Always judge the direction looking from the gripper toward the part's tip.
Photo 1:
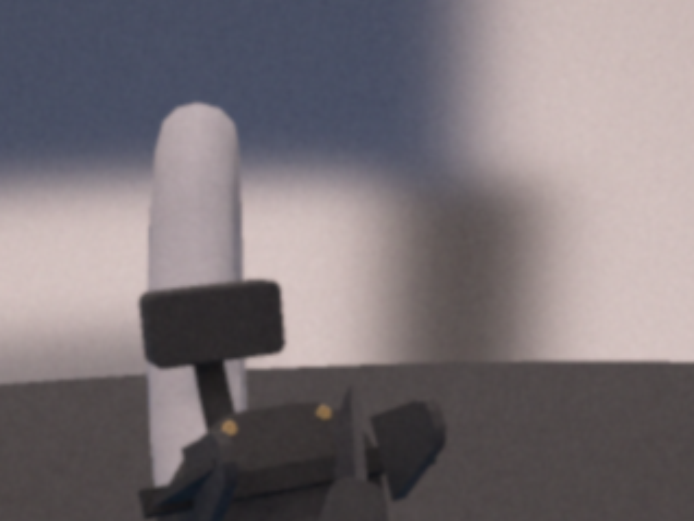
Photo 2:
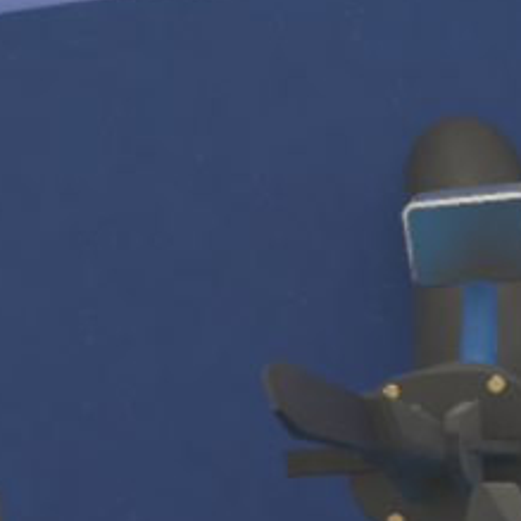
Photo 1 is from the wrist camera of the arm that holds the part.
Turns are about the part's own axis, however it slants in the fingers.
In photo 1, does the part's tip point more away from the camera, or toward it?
away
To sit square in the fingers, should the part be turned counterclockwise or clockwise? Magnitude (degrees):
counterclockwise, 18°
